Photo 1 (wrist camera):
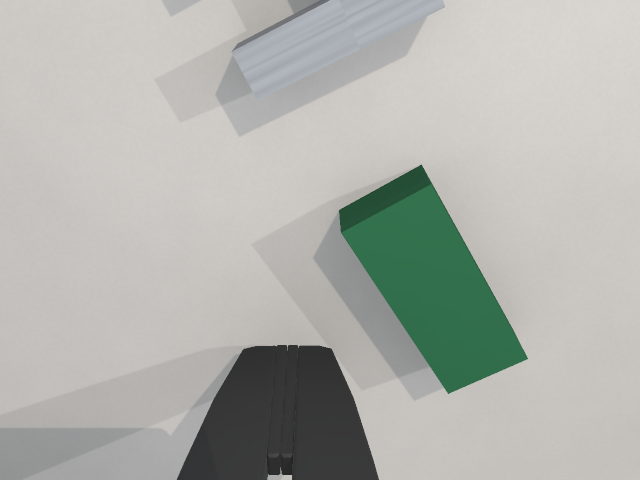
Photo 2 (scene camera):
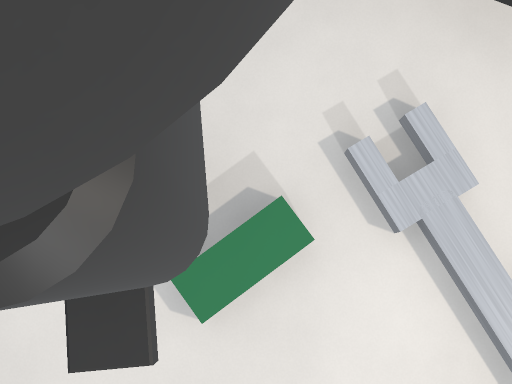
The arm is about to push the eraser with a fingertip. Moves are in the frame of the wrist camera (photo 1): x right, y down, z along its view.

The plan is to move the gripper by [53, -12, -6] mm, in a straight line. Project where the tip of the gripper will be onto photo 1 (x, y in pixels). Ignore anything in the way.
[511, 308]

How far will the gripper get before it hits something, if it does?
About 19 mm
